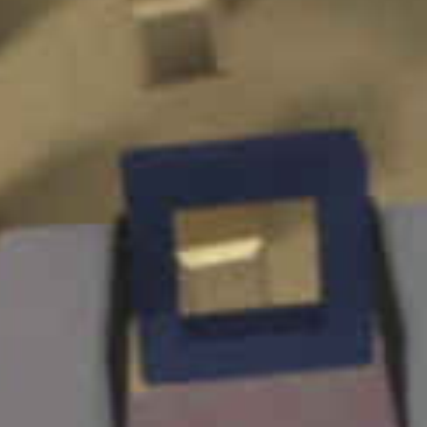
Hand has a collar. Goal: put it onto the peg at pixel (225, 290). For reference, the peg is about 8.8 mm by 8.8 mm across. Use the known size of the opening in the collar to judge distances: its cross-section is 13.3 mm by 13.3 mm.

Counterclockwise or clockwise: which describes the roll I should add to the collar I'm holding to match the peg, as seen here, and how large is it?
Counterclockwise, 6°.
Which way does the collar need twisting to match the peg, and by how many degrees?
Counterclockwise, 6°
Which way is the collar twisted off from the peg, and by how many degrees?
Clockwise, 6°
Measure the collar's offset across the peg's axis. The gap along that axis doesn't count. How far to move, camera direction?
10 mm away from the camera.
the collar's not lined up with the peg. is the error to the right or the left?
to the right
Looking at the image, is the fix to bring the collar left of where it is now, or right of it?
The fix is to bring it left.
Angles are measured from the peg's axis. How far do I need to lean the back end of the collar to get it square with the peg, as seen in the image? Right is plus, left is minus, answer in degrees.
-4°
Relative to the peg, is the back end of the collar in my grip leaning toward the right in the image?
Yes
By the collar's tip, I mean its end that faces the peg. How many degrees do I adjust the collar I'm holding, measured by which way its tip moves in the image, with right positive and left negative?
4°
